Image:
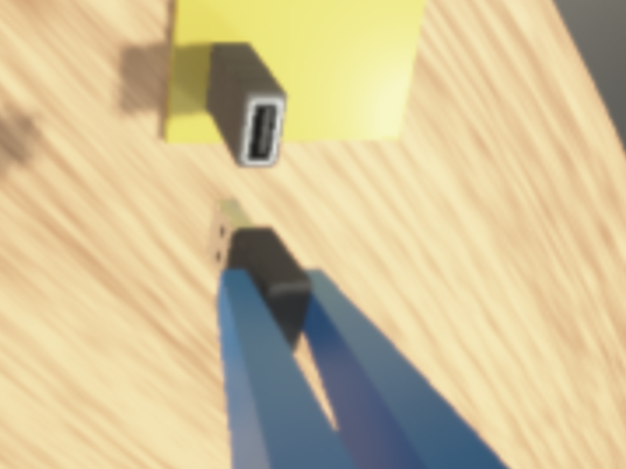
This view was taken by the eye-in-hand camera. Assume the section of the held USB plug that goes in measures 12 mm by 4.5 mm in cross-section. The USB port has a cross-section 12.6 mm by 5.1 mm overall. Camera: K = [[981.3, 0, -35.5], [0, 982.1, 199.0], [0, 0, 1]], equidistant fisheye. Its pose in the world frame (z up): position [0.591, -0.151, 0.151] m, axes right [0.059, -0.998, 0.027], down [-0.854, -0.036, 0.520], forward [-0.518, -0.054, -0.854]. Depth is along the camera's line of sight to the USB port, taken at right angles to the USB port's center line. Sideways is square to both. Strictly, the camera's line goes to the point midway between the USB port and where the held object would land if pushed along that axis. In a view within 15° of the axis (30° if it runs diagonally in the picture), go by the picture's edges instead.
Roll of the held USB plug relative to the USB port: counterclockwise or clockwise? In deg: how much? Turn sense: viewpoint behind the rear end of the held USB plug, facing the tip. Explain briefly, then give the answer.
Across its tip, its midline runs from [209, 227] to [231, 225]
Matched to the USB port, that would run from [209, 227] to [231, 224]
So it's rolled about 1° clockwise
So: clockwise, 1°
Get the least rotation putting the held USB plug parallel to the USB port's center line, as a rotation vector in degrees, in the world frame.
[-7, -1, 0]
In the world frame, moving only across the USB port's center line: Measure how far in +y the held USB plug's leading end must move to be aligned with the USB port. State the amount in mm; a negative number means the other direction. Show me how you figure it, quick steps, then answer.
Move right ≈ 15.5 mm, along [0.58, -0.81, 0.00]
Move away from the camera ≈ -3.8 mm, along [-0.81, -0.58, 0.00]
y: 15.5 × -0.81 + -3.8 × -0.58 = -10.4 mm
So: -10.4
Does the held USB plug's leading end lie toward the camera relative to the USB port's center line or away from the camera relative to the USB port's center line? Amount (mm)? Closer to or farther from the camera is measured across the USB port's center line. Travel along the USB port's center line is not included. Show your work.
Tip at [220, 226], USB port at [262, 131]
Gap along the axis ≈ 15.5 mm
Pushed straight in, it lands at [201, 183]
Its miss has a component of 16.3 px away from the camera
Scale that way ≈ 4.28 px/mm
Offset = 16.3 / 4.28 = 3.8 mm
So: away, 3.8 mm
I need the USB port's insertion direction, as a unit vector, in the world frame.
[0.00, 0.00, -1.00]
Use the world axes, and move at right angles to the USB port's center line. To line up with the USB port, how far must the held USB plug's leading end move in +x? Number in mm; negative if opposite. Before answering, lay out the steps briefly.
Move right ≈ 15.5 mm, along [0.58, -0.81, 0.00]
Move away from the camera ≈ -3.8 mm, along [-0.81, -0.58, 0.00]
x: 15.5 × 0.58 + -3.8 × -0.81 = 12.1 mm
So: 12.1
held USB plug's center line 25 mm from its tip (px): [274, 307]
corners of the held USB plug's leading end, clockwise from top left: [213, 199], [236, 197], [226, 252], [205, 254]
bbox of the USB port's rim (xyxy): [246, 102, 279, 160]
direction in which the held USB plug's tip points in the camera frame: [-0.15, -0.51, 0.85]
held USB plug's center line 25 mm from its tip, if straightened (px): [256, 308]
